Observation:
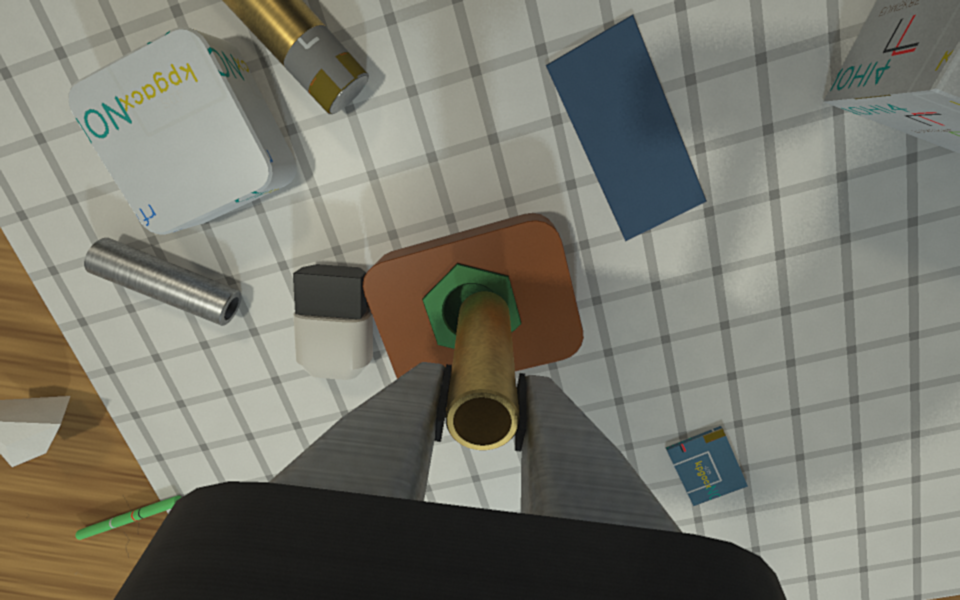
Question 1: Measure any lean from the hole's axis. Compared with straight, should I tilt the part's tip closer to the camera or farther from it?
Farther from the camera.
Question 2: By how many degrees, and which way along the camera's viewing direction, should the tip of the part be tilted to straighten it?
4° away from the camera
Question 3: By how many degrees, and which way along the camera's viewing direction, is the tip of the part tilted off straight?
4° toward the camera
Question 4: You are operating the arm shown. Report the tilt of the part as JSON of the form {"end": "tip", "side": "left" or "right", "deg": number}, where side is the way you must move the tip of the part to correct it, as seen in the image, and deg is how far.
{"end": "tip", "side": "right", "deg": 2}
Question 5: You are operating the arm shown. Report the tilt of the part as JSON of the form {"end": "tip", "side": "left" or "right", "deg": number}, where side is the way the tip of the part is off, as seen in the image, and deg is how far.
{"end": "tip", "side": "left", "deg": 2}
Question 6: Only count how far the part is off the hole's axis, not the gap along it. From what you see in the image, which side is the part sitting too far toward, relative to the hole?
The right
